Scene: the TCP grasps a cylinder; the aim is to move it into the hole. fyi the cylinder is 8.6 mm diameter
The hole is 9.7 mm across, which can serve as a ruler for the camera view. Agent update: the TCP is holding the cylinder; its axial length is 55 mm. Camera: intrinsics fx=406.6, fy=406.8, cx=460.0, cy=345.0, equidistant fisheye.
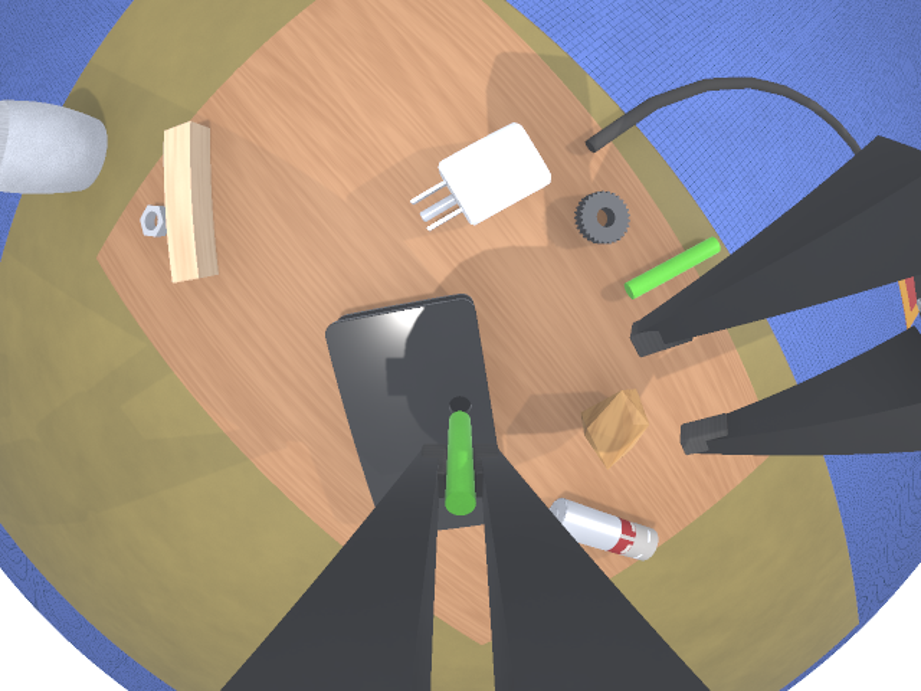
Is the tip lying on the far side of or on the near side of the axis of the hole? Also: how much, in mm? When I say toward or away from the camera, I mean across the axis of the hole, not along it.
0 mm
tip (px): (459,420)
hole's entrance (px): (460,406)
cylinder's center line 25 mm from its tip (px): (460,451)
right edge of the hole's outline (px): (471,406)
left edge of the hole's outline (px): (448,406)
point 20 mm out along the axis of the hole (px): (460,426)
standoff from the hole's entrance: 15 mm
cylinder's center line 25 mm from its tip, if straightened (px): (460,451)
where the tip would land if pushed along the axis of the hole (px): (459,406)
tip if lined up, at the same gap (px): (460,420)
